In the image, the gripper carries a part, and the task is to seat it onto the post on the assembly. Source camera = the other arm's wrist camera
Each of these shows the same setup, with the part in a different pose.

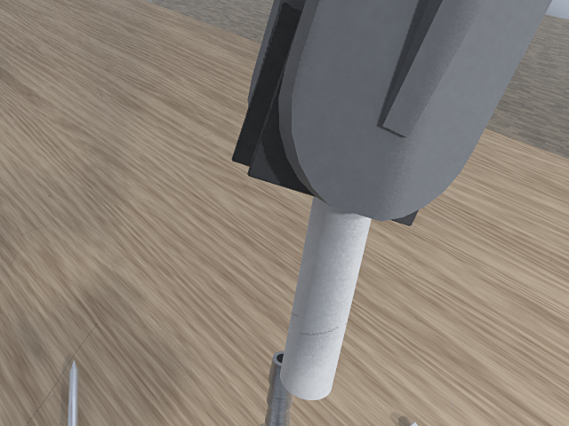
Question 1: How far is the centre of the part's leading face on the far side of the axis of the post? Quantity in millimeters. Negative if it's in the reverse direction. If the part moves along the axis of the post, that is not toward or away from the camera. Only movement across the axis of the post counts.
-4.1
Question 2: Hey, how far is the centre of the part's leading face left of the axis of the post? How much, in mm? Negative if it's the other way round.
-3.5
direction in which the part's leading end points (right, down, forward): [-0.16, 0.96, 0.23]

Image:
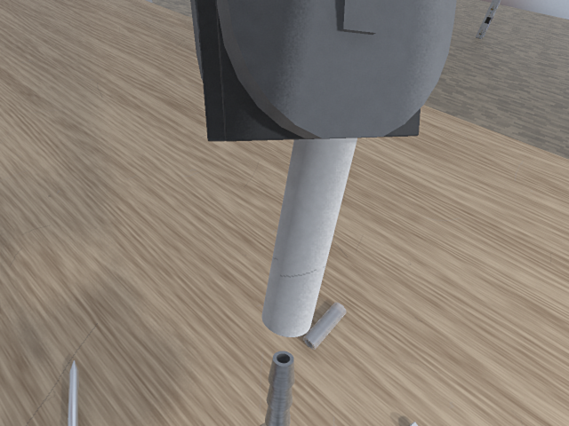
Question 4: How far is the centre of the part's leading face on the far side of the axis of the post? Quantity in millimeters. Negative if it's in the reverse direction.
-0.1
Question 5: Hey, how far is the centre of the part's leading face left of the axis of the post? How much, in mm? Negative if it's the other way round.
0.1
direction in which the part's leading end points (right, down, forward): [-0.17, 0.93, 0.33]

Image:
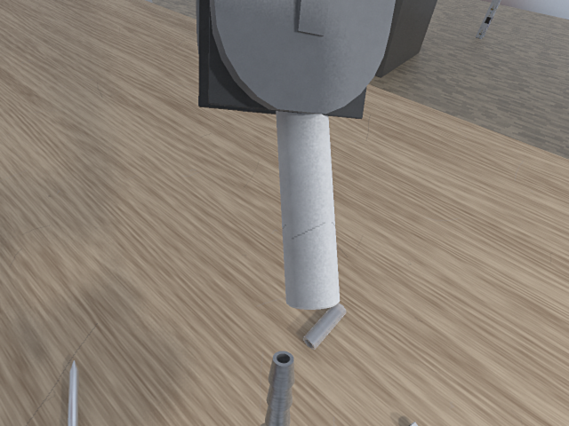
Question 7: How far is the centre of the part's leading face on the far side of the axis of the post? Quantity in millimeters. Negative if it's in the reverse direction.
-1.9
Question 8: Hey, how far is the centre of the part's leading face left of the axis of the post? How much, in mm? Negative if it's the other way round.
-3.3
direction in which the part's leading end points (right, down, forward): [0.05, 1.00, -0.05]

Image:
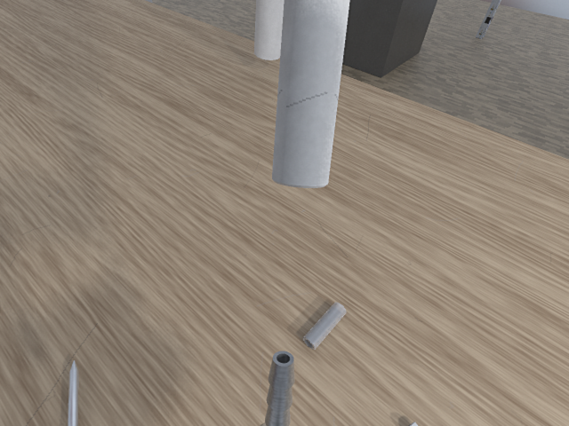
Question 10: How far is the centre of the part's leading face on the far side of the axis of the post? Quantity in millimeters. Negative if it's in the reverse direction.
0.0
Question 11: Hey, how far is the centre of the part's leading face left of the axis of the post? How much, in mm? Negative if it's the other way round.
0.0
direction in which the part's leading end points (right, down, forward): [-0.08, 0.96, 0.27]

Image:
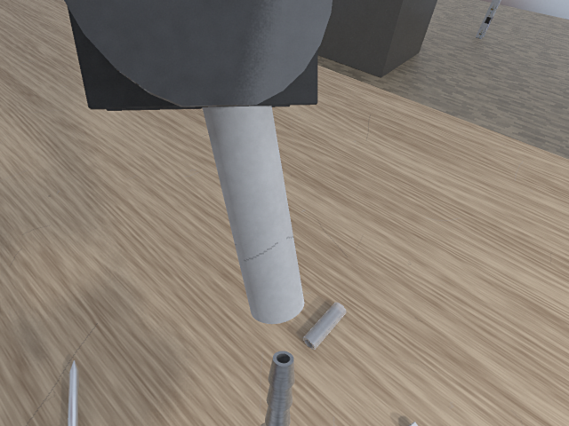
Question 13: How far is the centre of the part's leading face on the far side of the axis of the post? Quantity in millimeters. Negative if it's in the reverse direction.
-2.9
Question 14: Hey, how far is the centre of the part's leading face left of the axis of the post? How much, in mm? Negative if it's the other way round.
1.4
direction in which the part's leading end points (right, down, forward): [0.16, 0.93, 0.33]
